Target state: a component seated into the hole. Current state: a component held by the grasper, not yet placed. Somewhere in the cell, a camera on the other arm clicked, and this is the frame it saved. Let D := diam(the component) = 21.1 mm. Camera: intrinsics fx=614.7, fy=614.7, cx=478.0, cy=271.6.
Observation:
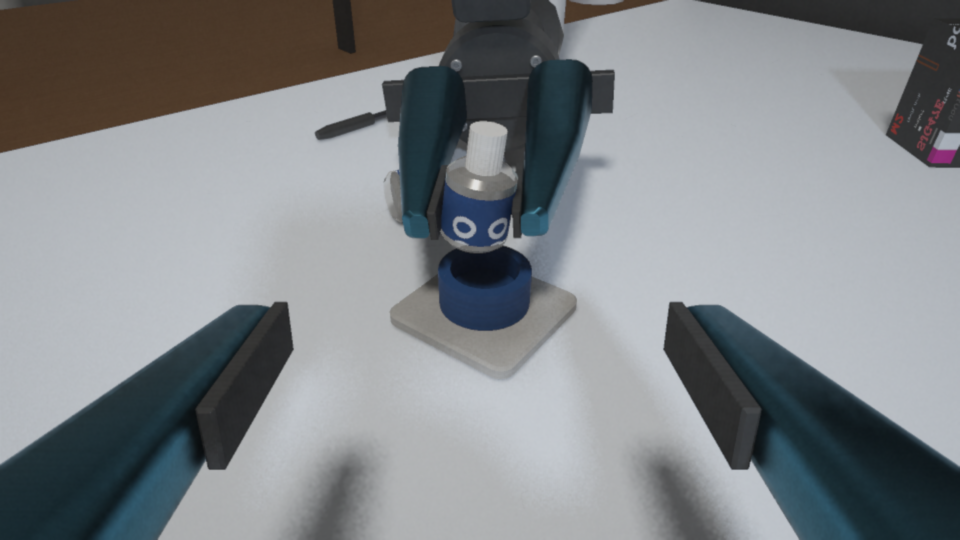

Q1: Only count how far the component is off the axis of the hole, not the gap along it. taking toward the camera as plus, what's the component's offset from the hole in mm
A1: -4 mm
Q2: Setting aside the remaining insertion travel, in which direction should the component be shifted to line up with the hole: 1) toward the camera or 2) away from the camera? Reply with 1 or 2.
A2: 1
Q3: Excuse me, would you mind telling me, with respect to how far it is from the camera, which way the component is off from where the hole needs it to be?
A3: Too far from the camera
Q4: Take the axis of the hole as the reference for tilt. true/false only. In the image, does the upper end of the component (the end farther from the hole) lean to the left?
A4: false
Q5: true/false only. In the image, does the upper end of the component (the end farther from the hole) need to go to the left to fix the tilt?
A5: true
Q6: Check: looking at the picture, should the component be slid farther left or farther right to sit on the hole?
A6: Farther right
